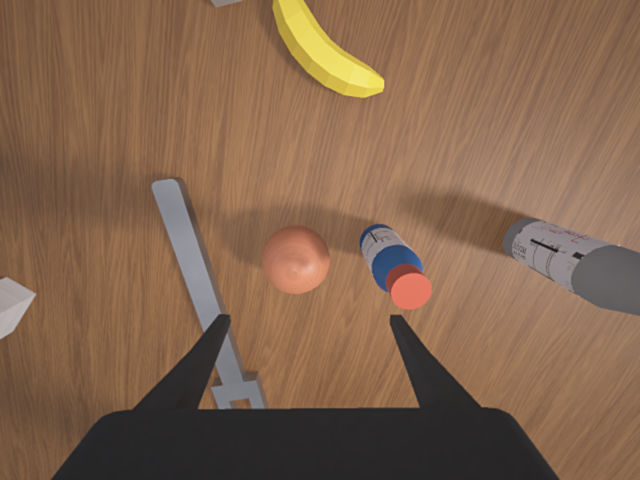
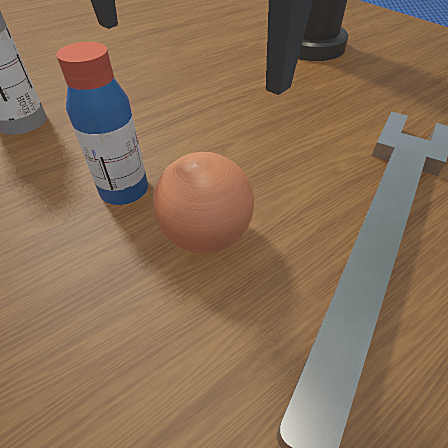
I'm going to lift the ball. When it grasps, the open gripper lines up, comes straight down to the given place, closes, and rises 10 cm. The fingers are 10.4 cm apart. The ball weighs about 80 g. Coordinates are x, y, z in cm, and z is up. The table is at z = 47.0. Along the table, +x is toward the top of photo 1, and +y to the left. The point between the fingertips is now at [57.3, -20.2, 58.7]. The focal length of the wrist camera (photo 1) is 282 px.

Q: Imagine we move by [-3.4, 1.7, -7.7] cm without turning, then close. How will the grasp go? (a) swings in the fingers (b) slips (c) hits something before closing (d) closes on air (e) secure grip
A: d

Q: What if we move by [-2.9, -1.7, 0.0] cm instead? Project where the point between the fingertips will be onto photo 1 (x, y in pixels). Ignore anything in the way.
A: [336, 353]

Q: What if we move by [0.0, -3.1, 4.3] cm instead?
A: [371, 366]

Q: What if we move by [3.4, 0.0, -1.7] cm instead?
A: [310, 260]

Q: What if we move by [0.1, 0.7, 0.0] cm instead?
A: [299, 316]
